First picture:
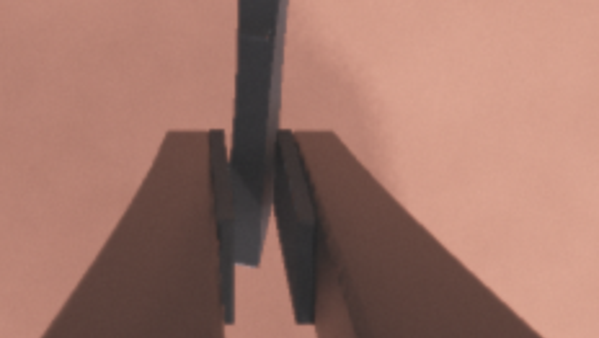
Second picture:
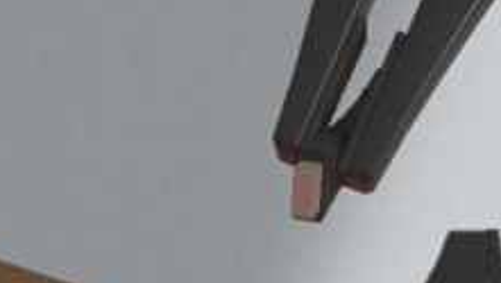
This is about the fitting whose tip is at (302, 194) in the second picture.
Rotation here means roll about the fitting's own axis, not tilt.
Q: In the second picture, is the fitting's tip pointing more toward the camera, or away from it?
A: Toward
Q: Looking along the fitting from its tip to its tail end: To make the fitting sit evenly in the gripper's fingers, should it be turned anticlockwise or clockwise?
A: Clockwise
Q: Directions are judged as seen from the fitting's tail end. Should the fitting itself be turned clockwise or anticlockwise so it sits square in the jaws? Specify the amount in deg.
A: Anticlockwise, 14°
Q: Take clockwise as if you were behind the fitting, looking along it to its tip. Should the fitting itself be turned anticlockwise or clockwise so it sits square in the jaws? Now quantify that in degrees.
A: Anticlockwise, 14°
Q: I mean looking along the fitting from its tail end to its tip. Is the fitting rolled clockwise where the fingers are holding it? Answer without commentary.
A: Yes
